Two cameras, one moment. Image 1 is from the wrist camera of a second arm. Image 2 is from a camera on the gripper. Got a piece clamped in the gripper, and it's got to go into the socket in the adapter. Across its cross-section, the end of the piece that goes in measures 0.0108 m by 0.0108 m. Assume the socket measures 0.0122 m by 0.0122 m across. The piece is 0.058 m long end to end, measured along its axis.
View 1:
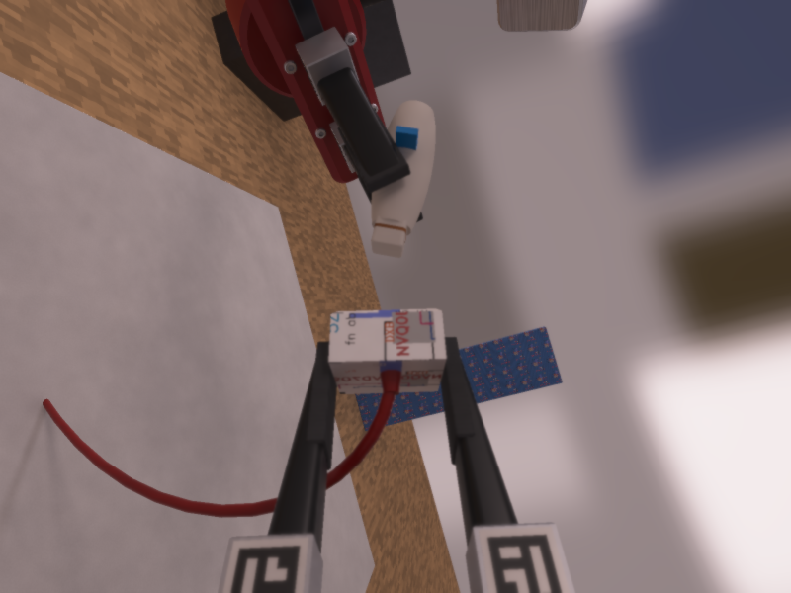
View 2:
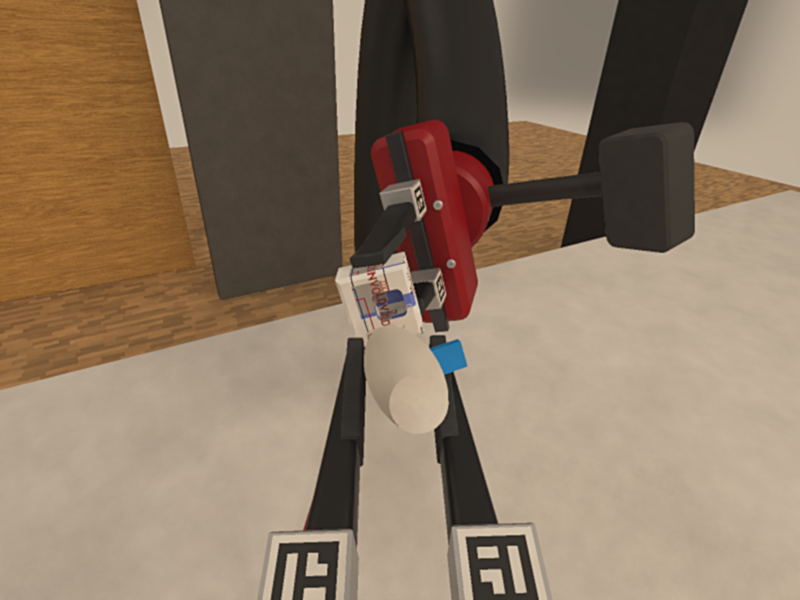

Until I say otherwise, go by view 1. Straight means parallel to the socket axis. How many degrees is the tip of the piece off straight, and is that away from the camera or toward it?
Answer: 12°, away from the camera
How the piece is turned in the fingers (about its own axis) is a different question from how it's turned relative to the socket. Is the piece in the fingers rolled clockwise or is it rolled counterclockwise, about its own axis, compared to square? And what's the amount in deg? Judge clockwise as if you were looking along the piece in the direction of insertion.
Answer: 15° counterclockwise
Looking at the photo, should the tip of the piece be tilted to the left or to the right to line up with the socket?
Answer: To the right.
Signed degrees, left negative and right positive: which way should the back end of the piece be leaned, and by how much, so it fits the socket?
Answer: -13°
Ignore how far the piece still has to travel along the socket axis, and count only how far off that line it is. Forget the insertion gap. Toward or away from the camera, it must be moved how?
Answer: Toward the camera
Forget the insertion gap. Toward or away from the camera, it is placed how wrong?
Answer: Too far away from the camera
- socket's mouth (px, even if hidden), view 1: [389, 323]
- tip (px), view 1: [386, 249]
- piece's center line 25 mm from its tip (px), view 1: [400, 186]
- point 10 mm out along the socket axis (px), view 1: [388, 295]
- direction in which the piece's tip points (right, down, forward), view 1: [-0.19, 0.93, -0.31]
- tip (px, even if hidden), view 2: [385, 341]
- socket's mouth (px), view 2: [389, 305]
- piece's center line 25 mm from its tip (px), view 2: [396, 361]
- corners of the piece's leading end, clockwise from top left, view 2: [366, 332], [395, 322], [403, 350], [375, 360]
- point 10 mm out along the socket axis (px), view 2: [389, 316]
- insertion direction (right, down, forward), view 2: [-0.02, -0.40, 0.92]
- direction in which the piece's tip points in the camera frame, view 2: [-0.16, -0.14, 0.98]
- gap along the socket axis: 29 mm
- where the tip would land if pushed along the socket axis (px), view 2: [385, 306]
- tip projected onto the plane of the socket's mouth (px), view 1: [388, 325]
